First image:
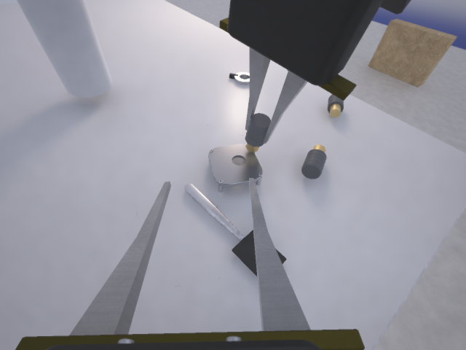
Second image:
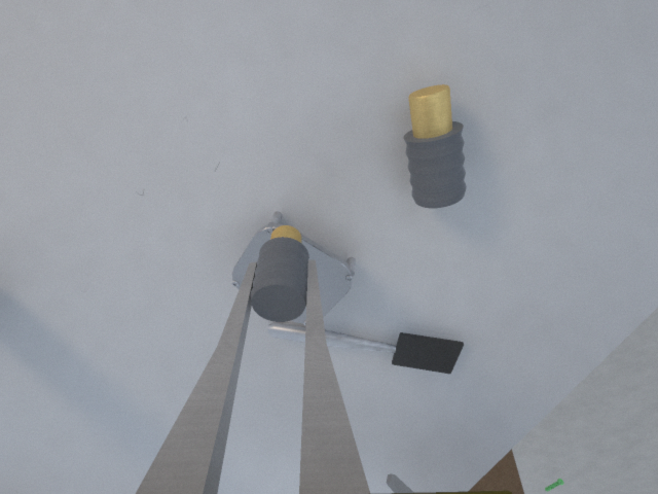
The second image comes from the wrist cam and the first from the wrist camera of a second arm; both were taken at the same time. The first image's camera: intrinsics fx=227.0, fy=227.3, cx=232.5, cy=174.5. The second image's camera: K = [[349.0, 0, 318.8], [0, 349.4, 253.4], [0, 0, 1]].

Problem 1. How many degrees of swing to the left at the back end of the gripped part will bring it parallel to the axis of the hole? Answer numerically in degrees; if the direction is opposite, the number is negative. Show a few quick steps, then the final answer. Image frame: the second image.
Leading end at (286, 237)
30 mm back along its center line: (281, 278)
If it were straight, that would be at (270, 274)
The difference has a component of 11.6 px to the right
At about 2.33 px/mm, that's 11.6 / 2.33 = 5.0 mm
Its back end leans asin(5.0 / 30) = 10° that way, so its leading end points to the left
=> 10
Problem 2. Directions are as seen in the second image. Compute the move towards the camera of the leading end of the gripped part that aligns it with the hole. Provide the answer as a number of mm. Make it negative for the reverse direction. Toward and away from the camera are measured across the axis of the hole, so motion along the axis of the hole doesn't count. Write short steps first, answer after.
The second image: leading end at (286, 237), hole at (291, 272)
The first image: leading end at (252, 147), hole at (238, 160)
Let g be the gap along the axis, d the offset away from the second image's camera, and s the offset to the right in the second image
s ≈ -8.9 mm
In the second image it looks -15.5 mm out along the axis: 0.65 g + 0.76 d + 0.03 s = -15.5
In the first image it looks 16.7 mm out along the axis: 0.7 g - 0.39 d - 0.6 s = 16.7
Solving: g = 3.4 mm, d = -23.0 mm
=> -23.0
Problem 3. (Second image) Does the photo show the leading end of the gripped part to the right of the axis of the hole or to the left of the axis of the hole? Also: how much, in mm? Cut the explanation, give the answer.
Left, 8.9 mm
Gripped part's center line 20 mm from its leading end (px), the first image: (255, 136)
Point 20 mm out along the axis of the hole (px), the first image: (240, 147)
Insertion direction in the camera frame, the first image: [-0.06, 0.65, 0.76]
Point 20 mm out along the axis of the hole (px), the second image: (282, 296)
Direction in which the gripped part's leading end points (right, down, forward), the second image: [0.00, -0.62, 0.78]
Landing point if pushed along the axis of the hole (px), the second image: (288, 233)
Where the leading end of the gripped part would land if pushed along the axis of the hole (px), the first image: (251, 149)
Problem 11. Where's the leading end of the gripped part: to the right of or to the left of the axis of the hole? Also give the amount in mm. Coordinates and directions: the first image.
Right, 13.7 mm
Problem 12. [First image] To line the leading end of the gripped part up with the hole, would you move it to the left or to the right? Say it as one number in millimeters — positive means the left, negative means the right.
13.7
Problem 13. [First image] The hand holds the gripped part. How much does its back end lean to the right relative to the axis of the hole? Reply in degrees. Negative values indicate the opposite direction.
6
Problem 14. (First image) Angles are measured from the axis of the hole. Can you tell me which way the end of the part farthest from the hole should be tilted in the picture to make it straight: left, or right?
Left
